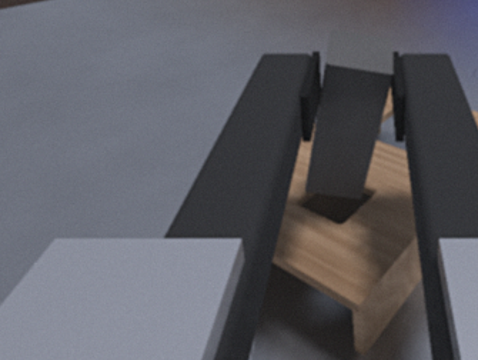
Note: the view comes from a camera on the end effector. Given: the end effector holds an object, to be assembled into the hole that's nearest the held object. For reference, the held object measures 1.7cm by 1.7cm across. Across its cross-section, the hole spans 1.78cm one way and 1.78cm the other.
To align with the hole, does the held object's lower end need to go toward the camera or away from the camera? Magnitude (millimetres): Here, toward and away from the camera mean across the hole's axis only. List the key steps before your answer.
Bottom at (335, 174), hole at (336, 196)
Gap along the axis ≈ 6.4 mm
Pushed straight in, it lands at (336, 190)
Its miss has a component of 5.1 px away from the camera
Scale that way ≈ 2.06 px/mm
Offset = 5.1 / 2.06 = 2.5 mm
=> 2.5 mm toward

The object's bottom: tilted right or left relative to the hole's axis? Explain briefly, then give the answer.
Bottom at (335, 174)
30 mm back along its center line: (351, 98)
If it were straight, that would be at (329, 86)
The difference has a component of 20.7 px right
At about 3.58 px/mm, that's 20.7 / 3.58 = 5.8 mm
Its top leans asin(5.8 / 30) = 11° that way, so its bottom points left
=> Left

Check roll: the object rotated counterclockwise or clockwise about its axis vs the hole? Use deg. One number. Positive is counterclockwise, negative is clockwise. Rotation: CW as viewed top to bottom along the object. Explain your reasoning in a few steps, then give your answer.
Across its bottom, its midline runs from (307, 170) to (362, 177)
Matched to the hole, that would run from (314, 159) to (356, 189)
So it's rolled about 35° counterclockwise
=> 35

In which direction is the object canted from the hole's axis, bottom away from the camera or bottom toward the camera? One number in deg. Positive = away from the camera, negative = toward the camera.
12

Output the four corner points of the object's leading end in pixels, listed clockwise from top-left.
(311, 150), (363, 158), (361, 199), (304, 191)

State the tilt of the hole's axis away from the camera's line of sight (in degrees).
52
